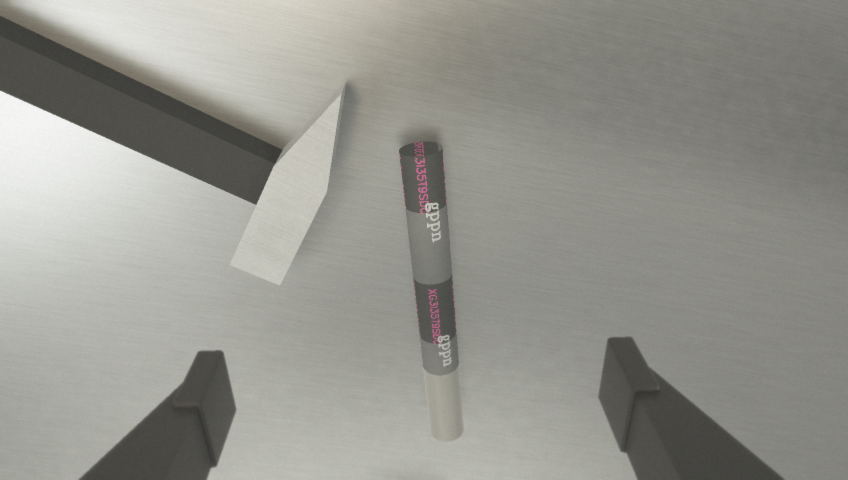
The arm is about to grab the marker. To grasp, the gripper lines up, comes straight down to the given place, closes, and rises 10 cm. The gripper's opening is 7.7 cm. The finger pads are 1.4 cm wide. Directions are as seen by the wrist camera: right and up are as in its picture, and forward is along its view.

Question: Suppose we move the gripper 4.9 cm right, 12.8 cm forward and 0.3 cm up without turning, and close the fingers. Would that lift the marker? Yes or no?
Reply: No
